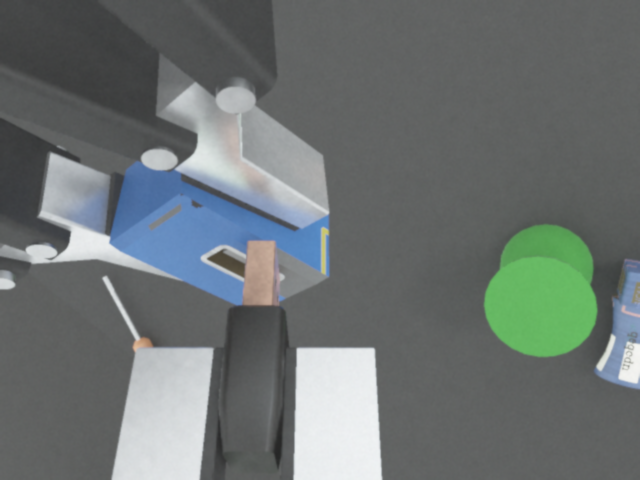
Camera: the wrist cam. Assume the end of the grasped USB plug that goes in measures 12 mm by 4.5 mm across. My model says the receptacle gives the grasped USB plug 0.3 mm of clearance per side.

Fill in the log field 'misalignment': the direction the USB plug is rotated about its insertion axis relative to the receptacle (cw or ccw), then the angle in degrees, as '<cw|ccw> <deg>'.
cw 43

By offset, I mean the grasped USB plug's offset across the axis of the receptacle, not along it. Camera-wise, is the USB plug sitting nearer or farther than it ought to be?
nearer

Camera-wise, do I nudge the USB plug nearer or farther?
farther

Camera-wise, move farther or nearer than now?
Farther

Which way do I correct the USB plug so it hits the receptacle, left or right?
left

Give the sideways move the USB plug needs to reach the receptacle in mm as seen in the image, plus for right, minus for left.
-3.3 mm

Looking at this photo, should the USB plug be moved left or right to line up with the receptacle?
It should be moved left.
